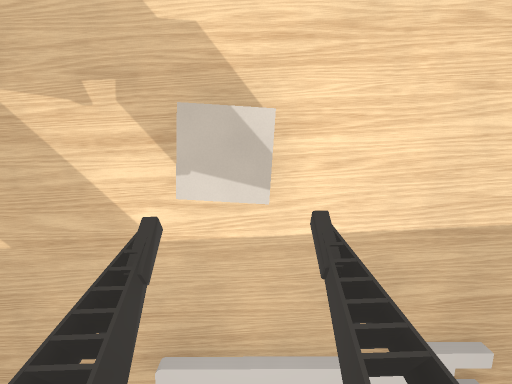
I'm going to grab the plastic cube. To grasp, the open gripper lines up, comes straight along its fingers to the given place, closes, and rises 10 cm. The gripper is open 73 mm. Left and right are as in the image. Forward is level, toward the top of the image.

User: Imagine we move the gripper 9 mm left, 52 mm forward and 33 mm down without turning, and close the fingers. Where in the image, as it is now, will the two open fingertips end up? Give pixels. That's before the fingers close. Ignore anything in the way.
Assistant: (158, 118) and (287, 113)

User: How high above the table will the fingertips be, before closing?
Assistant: 28 mm

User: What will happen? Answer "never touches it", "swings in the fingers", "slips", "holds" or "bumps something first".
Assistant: holds

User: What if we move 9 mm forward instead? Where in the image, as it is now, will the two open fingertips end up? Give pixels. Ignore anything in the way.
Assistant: (159, 205) and (311, 200)

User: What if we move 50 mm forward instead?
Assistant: (153, 116) and (314, 110)

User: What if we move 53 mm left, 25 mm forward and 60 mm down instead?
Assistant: (109, 161) and (217, 157)

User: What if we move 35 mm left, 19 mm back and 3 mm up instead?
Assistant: (89, 261) and (239, 256)

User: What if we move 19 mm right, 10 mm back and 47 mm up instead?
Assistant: (174, 294) and (395, 286)

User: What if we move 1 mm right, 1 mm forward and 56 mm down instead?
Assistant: (189, 197) and (296, 193)

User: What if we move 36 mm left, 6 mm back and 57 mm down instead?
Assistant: (135, 207) and (241, 203)
